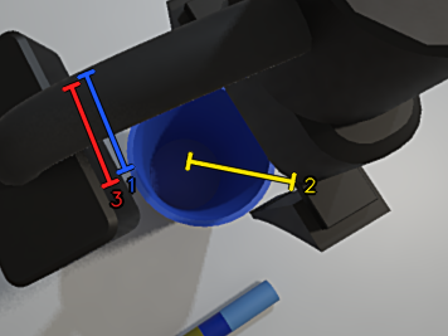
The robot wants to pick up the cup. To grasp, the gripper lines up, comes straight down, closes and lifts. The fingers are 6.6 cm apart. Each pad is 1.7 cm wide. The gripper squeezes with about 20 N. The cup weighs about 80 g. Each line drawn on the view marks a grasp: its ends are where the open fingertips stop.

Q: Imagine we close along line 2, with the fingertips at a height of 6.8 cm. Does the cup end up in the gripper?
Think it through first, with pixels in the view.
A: Open fingertips: [189, 161] and [292, 181]
Way in: clear.
The fingers overlap it by 3.2 cm from their tips.
Width at the pads: 0.5 cm
Once gripped, the pads press on it about 10° from head-on.
Weight: about 80 g
Center of mass: [191, 164], 3.9 cm horizontally from the middle of where it's gripped
The pads can hold that.
Answer: Yes
